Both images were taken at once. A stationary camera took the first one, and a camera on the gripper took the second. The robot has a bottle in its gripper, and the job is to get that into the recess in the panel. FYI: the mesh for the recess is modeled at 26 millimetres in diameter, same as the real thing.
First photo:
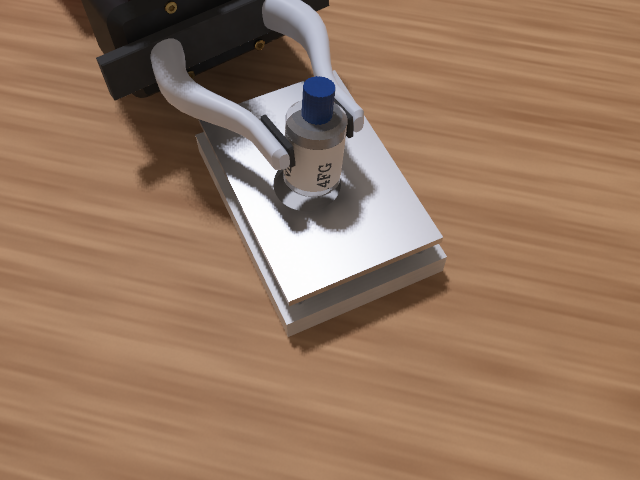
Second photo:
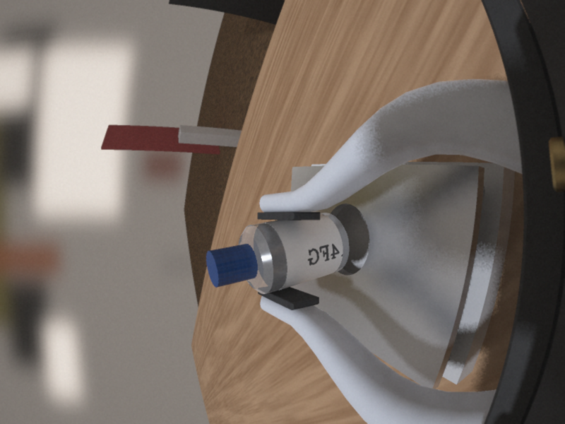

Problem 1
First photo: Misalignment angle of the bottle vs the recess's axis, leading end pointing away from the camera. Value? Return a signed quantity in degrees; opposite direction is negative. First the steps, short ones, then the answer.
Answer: If it were straight, the bottle would be seen about 36° from end-on
It's seen about 43° from end-on
Its back end leans 43 - 36 = 7° away from the camera, so its leading end points toward the camera
Answer: -7

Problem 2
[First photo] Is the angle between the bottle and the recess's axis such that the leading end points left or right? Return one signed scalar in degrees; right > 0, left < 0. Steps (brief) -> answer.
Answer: Leading end at [311, 179]
30 mm back along its center line: [316, 119]
If it were straight, that would be at [310, 128]
The difference has a component of 6.6 px right
At about 2.91 px/mm, that's 6.6 / 2.91 = 2.3 mm
Its back end leans asin(2.3 / 30) = 4° that way, so its leading end points left
Answer: -4

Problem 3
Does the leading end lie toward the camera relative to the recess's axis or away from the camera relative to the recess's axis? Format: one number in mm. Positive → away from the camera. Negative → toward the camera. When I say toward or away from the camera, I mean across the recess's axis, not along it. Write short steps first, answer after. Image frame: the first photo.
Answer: The first photo: leading end at [311, 179], recess at [307, 182]
The second photo: leading end at [332, 241], recess at [344, 239]
Let g be the gap along the axis, d the offset away from the first photo's camera, and s the offset to the right in the first photo
s ≈ 1.7 mm
In the first photo it looks 1.2 mm out along the axis: 0.58 g + 0.81 d = 1.2
In the second photo it looks 4.5 mm out along the axis: 0.78 g - 0.5 d + 0.38 s = 4.5
Solving: g = 4.0 mm, d = -1.4 mm
Answer: -1.4

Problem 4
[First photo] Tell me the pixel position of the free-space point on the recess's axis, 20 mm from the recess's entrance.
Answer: [306, 150]

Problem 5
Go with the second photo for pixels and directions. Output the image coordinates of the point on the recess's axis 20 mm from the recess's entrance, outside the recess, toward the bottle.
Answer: [296, 242]

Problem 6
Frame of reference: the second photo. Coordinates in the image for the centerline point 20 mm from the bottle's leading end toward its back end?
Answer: [285, 253]

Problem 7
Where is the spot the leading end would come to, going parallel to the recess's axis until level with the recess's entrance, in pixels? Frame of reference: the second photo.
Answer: [341, 241]

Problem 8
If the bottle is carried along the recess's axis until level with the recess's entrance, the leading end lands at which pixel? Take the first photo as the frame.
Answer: [311, 185]

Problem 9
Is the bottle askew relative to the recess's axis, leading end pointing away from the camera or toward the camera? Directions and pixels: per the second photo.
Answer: Away

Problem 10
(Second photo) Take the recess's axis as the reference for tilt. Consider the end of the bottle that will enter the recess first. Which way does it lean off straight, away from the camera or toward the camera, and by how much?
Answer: Away from the camera, 3°
